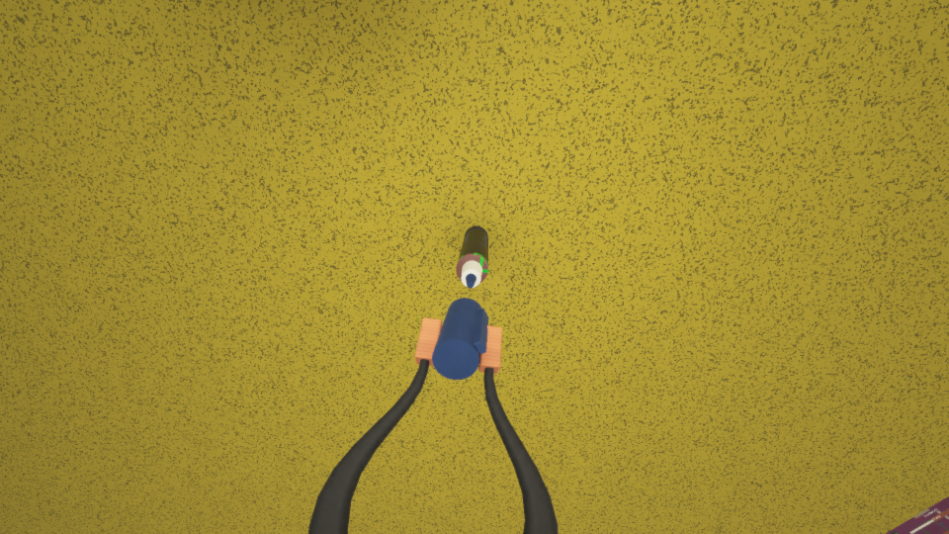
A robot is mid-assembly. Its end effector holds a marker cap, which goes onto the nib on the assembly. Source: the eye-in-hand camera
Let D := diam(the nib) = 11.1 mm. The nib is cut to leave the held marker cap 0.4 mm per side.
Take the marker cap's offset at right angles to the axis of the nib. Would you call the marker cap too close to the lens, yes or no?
No
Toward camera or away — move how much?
2 mm toward the camera.
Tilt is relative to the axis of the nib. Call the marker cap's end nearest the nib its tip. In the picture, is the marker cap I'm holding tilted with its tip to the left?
No
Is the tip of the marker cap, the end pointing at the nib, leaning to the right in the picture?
Yes
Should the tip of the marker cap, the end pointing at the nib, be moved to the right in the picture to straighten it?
No
